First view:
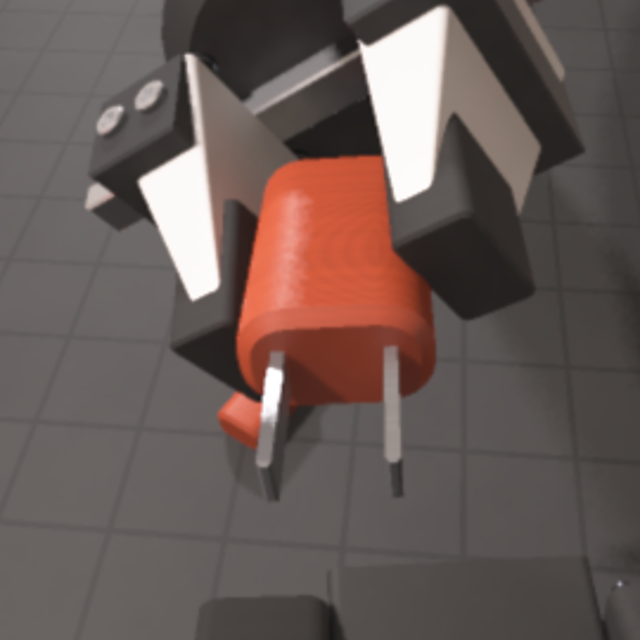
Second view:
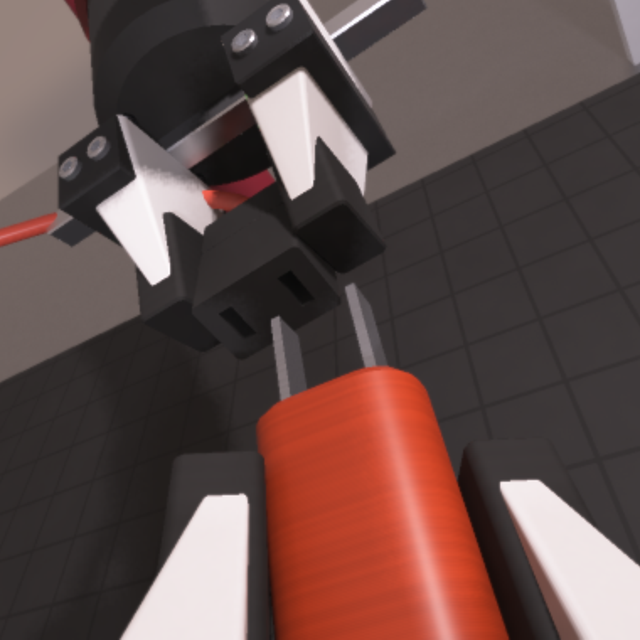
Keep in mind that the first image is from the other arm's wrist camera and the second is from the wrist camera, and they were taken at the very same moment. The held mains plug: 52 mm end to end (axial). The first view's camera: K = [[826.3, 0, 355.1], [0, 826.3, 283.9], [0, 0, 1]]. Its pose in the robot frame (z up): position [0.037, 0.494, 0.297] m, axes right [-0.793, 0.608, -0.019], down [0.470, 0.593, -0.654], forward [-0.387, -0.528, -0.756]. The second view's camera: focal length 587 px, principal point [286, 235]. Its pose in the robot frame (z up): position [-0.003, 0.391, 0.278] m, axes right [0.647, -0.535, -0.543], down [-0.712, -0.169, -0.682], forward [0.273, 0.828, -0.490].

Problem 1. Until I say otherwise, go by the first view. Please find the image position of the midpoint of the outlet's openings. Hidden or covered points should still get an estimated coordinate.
[450, 589]

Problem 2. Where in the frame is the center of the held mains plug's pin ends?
[330, 482]

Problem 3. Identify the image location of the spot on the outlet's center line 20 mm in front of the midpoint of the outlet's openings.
[427, 400]

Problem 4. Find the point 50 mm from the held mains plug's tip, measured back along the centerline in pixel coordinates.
[344, 205]

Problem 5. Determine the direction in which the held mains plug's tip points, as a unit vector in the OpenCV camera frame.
[-0.02, 0.63, -0.78]

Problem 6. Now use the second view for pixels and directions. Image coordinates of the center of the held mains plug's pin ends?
[320, 310]

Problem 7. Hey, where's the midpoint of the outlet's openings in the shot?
[266, 306]

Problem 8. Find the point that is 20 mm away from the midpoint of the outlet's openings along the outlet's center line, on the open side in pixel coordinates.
[268, 389]

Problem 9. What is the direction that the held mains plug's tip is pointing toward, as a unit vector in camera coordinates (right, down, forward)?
[-0.12, -0.69, 0.72]

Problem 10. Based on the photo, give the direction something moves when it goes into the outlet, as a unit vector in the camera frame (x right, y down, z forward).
[-0.04, -0.50, 0.86]

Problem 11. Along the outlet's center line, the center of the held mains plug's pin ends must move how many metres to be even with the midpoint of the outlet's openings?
0.0106 m

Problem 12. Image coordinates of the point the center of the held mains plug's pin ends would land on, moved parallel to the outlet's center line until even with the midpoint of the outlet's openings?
[314, 272]

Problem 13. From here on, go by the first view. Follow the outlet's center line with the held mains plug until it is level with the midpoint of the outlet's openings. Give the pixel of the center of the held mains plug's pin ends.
[335, 591]

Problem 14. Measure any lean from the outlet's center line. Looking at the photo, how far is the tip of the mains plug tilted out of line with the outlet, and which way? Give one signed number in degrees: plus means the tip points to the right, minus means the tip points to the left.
-3°

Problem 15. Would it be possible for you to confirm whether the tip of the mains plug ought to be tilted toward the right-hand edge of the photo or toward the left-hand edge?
It ought to be tilted toward the right-hand edge.

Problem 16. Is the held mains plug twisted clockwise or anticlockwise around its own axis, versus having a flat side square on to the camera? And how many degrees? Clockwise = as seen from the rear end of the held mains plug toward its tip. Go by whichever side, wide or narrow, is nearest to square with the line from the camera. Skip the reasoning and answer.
clockwise, 7°

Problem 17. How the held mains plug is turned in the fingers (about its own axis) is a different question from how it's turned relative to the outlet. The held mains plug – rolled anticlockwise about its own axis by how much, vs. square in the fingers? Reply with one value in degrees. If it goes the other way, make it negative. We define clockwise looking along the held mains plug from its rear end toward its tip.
+28

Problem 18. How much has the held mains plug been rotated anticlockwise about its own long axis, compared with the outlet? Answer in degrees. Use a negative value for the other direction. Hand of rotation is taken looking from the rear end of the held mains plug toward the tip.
-5

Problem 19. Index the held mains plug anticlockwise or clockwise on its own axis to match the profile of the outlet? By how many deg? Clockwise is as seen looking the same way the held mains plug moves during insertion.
anticlockwise, 5°

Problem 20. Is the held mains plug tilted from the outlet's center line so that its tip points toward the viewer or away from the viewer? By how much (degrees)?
toward, 14°

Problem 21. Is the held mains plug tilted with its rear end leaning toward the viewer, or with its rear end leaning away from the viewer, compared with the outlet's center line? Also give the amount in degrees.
away, 14°

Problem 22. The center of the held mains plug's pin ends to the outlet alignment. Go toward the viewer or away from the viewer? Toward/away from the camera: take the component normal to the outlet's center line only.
away
